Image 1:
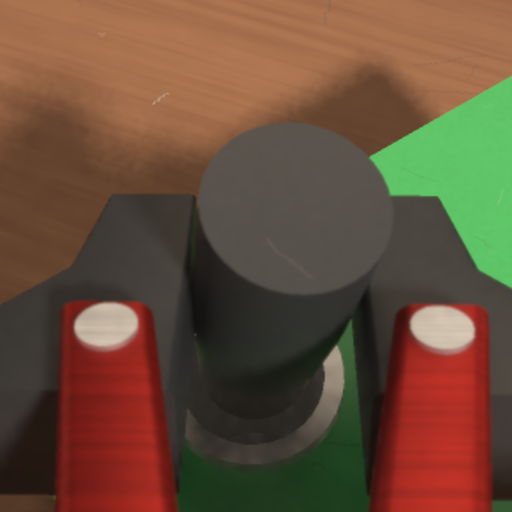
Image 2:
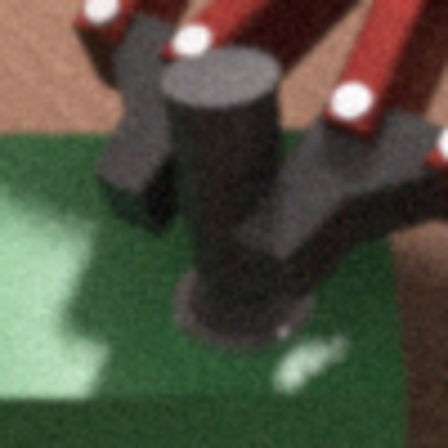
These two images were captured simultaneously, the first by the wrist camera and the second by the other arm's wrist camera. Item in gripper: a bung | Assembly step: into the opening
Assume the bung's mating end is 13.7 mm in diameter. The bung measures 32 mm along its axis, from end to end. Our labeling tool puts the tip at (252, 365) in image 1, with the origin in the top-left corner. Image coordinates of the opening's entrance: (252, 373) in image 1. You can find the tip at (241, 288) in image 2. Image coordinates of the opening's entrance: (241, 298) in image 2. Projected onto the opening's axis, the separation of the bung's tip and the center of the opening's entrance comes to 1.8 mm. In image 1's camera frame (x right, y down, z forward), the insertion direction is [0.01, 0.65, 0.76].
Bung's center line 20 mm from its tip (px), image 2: (227, 157)
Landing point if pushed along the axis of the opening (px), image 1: (252, 373)
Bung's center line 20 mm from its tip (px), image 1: (277, 273)
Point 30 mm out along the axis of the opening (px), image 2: (234, 115)
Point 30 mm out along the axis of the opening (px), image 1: (247, 201)
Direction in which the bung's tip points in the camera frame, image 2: [0.11, 0.86, 0.50]

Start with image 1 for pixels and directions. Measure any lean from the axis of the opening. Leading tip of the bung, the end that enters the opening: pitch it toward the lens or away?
Toward the lens
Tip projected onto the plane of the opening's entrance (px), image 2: (241, 298)

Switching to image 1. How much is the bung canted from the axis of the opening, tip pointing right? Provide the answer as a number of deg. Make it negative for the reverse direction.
-6

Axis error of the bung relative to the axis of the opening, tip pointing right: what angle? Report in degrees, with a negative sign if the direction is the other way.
-6

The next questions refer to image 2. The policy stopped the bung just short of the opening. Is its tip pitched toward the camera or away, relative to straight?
Its tip is pitched toward the camera.

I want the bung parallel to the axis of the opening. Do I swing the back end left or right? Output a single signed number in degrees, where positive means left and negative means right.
-3

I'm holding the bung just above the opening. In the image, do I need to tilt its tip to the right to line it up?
No
